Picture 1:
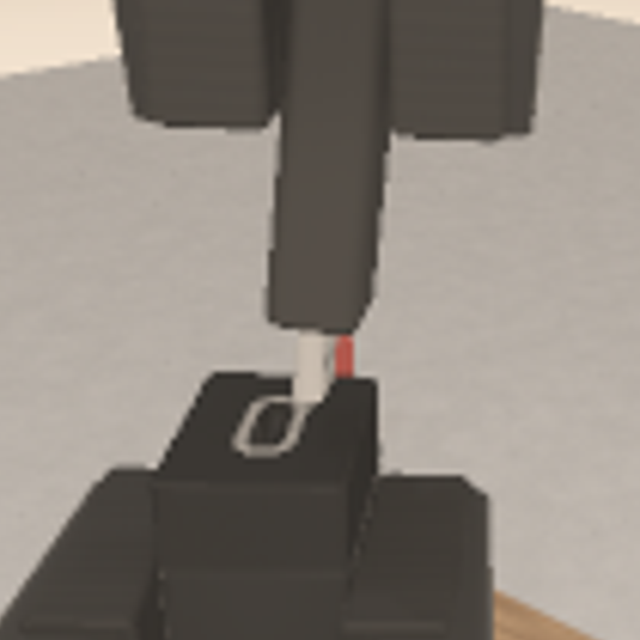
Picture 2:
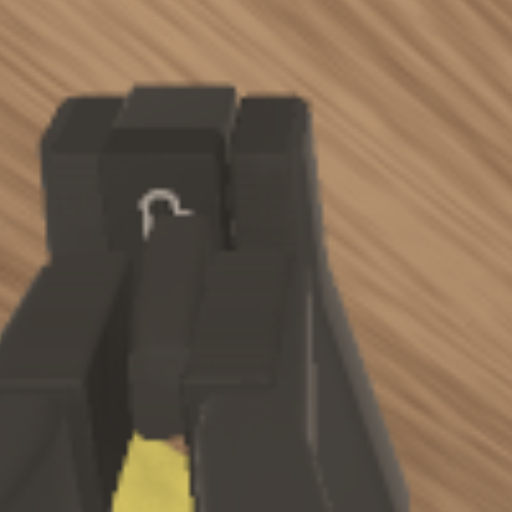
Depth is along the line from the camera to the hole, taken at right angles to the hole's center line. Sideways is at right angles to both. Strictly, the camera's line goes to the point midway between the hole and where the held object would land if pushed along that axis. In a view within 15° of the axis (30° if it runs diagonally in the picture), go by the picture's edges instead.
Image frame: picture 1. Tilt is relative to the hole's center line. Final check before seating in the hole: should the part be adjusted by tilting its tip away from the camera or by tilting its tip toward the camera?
It should be adjusted by tilting its tip 6° away from the camera.

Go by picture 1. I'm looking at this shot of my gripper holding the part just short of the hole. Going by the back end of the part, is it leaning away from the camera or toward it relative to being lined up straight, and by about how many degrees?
Away from the camera, 6°

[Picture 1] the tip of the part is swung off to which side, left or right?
left

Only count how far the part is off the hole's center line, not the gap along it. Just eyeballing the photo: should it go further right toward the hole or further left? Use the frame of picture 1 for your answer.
It should go further left.
